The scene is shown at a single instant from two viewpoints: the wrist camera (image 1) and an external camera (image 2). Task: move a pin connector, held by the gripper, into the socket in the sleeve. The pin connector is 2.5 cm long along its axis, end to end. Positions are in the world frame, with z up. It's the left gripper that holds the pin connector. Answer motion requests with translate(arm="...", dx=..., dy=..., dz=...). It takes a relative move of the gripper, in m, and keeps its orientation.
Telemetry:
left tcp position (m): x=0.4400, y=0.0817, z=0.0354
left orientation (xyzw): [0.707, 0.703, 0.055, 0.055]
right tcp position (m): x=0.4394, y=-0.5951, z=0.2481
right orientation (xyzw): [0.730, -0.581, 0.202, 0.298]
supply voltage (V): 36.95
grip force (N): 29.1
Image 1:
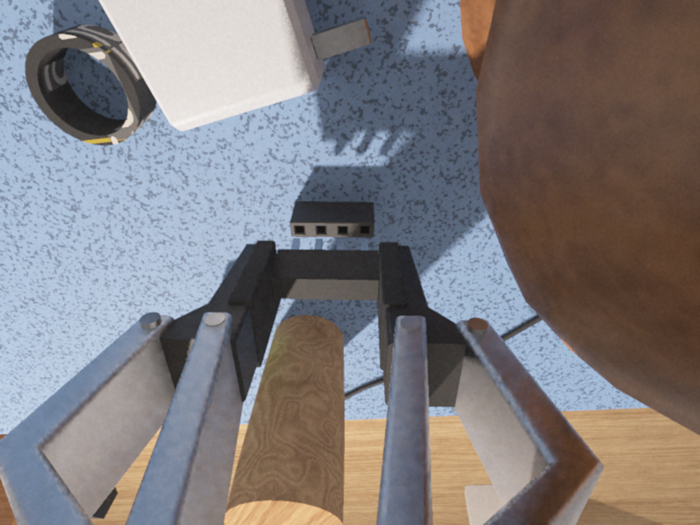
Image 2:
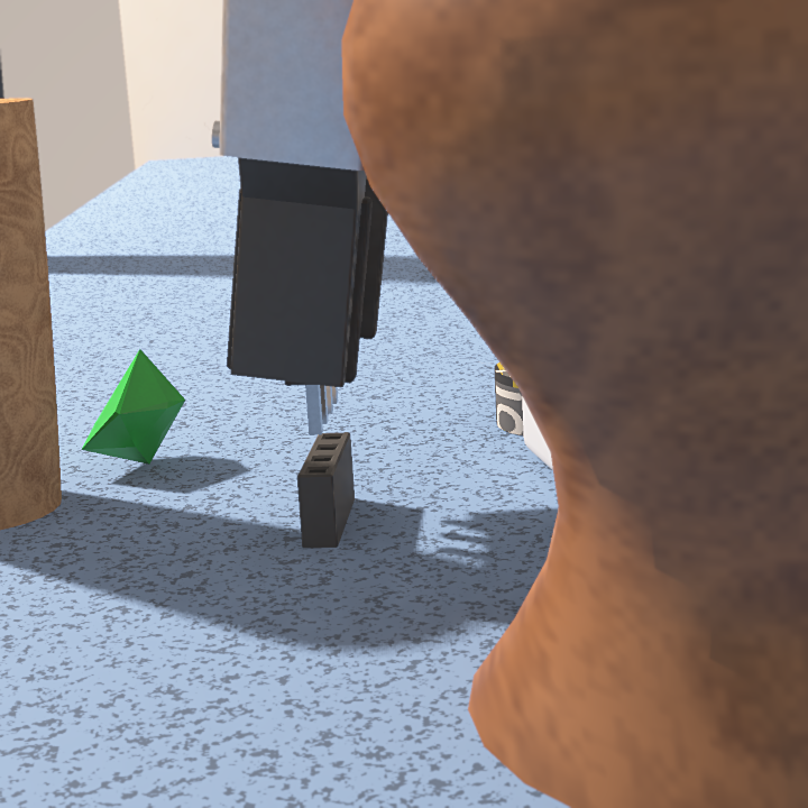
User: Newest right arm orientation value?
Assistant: [0.730, -0.581, 0.202, 0.298]

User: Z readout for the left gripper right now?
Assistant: 0.0354 m

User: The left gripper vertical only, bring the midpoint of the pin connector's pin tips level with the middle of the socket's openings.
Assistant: translate(arm="left", dx=0.0000, dy=0.0000, dz=-0.0072)

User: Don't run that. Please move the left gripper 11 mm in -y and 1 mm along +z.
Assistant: translate(arm="left", dx=0.0000, dy=-0.0110, dz=0.0010)
